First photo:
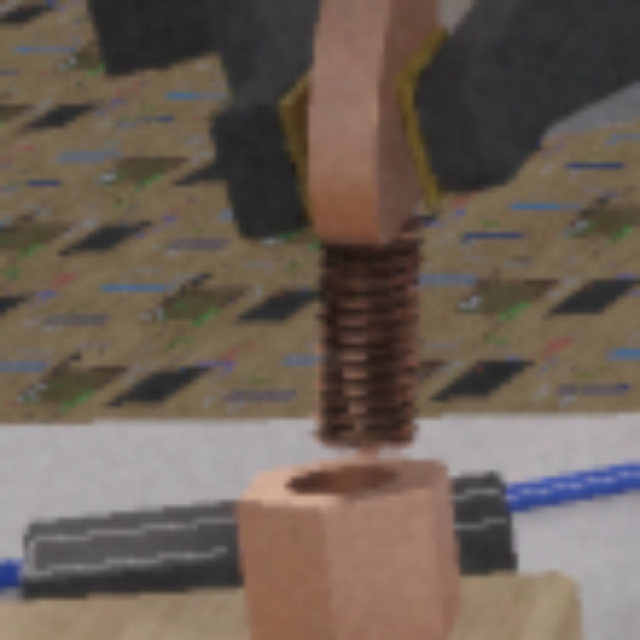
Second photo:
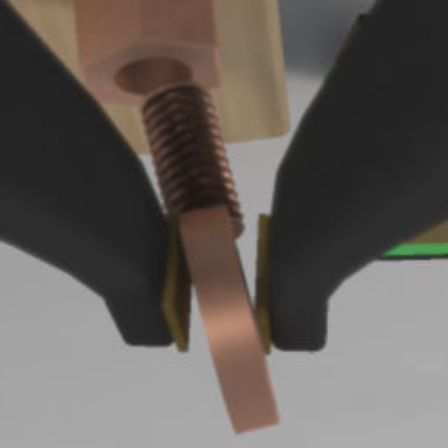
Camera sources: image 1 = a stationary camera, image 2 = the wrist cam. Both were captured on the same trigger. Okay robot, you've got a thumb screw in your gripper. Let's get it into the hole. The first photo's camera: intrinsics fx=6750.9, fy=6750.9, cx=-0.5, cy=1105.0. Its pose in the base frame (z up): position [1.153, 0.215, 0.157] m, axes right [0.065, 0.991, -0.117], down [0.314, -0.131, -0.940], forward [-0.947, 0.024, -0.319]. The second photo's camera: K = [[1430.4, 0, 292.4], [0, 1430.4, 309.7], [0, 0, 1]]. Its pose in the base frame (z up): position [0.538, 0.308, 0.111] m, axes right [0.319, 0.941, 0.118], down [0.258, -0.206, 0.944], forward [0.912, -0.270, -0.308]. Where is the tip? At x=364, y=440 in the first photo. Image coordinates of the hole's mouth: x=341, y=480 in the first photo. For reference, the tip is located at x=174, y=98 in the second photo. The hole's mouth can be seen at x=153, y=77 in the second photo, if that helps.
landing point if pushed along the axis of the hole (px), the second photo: x=172, y=74

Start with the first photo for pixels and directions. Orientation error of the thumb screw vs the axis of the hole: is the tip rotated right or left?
left
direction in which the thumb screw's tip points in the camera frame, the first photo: [-0.01, 0.94, 0.34]
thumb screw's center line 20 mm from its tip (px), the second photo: x=217, y=268
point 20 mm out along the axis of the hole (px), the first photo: x=314, y=214
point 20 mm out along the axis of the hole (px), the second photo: x=170, y=250

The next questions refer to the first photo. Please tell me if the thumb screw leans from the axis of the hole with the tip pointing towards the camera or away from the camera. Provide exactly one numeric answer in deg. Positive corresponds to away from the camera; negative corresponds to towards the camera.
1
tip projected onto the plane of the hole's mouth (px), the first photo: x=368, y=478
